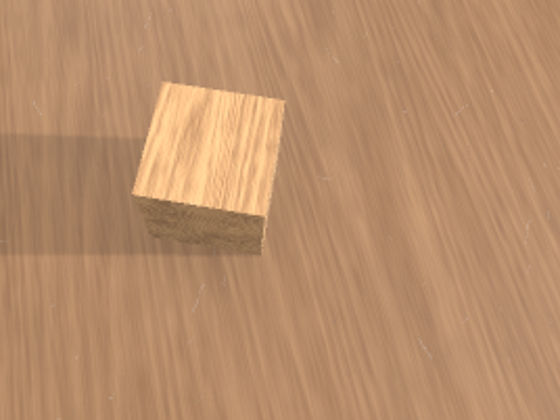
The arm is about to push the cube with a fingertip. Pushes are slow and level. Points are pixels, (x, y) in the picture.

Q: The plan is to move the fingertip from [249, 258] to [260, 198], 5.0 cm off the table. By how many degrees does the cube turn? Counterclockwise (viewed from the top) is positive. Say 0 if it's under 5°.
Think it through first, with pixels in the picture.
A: In the picture, it goes mostly up.
The center of mass is at [213, 172]. Projected to the push's height, it's at [212, 155].
The push's line passes right of the center of mass.
Pushing up, right of the center of mass, turns it counterclockwise.
Answer: 23
